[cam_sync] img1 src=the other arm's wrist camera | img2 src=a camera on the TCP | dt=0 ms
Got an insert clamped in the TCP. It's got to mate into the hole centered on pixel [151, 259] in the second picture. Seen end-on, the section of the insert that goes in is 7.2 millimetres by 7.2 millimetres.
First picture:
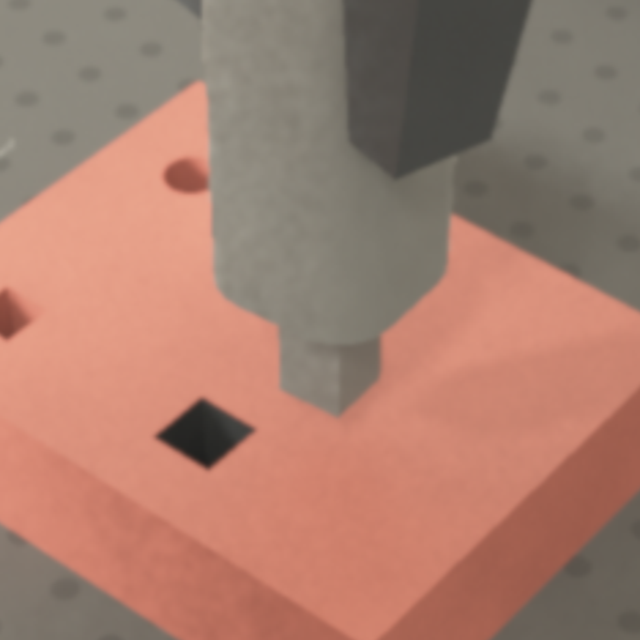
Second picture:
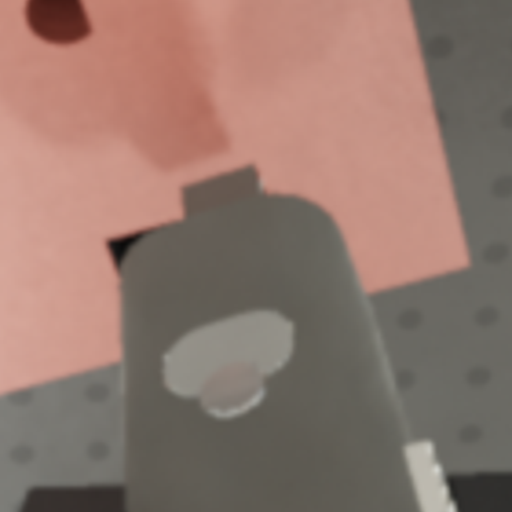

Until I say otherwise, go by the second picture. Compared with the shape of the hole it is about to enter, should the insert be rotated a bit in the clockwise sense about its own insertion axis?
Yes
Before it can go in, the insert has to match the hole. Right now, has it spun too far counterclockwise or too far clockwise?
counterclockwise
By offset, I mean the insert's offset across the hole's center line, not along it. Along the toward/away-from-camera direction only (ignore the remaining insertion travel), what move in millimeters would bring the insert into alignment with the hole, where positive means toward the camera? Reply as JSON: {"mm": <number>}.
{"mm": -9.4}
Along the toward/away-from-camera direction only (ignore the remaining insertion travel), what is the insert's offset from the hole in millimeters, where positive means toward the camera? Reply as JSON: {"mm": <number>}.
{"mm": 9.4}
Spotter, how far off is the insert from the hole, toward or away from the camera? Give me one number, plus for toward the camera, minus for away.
+9.4 mm
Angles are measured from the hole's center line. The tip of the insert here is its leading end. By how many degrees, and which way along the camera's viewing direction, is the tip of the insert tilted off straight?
3° away from the camera
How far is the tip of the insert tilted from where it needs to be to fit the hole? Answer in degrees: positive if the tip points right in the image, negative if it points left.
+2°
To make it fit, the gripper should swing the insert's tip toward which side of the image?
Left
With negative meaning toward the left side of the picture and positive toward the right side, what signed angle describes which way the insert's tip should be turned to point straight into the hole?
-2°
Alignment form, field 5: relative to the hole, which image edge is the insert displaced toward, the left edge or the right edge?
Right edge
